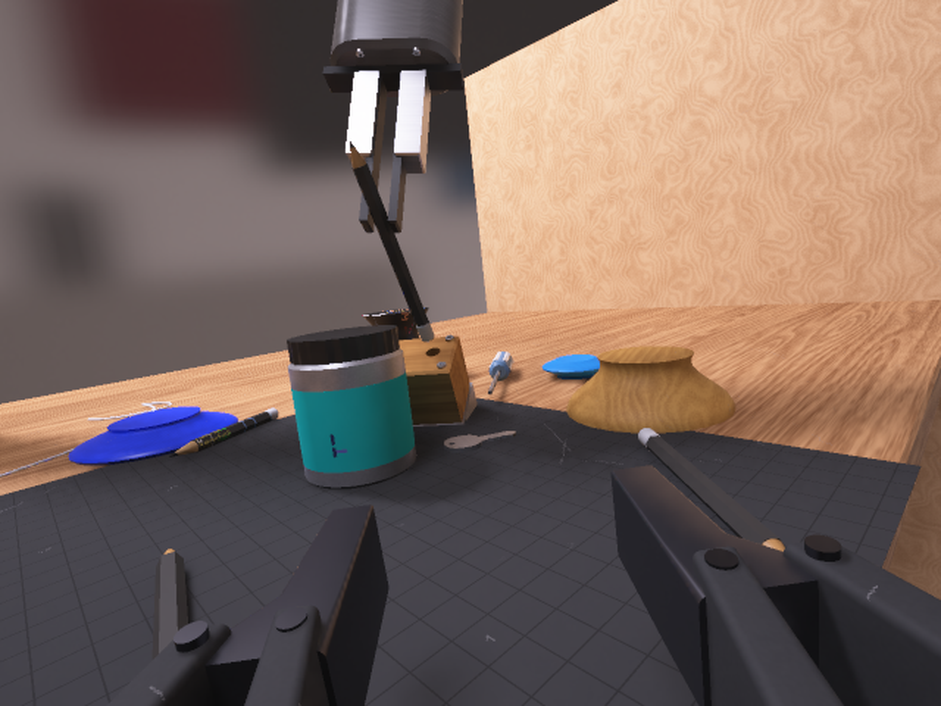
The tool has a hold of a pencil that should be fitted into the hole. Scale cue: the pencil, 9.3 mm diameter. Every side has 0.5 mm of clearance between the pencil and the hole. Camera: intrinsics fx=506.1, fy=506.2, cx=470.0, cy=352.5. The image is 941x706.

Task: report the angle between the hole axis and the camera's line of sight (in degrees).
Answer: 57°
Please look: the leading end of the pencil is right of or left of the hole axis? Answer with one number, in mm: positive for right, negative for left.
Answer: -0.6
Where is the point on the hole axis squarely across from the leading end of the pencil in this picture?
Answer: [429, 337]
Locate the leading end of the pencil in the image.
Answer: [428, 338]
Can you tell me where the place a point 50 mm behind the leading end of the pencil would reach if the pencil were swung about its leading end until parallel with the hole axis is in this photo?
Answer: [410, 271]
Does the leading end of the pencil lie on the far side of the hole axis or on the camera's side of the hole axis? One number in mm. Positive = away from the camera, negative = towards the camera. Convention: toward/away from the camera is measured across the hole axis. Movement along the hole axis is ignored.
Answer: -1.5
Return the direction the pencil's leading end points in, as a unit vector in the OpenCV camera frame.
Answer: [0.28, 0.80, 0.53]
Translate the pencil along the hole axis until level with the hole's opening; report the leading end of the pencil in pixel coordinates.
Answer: [432, 353]
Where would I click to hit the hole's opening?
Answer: [433, 352]
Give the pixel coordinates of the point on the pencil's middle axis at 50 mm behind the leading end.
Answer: [402, 272]
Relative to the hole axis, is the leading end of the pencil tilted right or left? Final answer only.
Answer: Right
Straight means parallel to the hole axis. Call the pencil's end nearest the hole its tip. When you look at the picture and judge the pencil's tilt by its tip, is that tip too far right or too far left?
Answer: The tip is too far right.
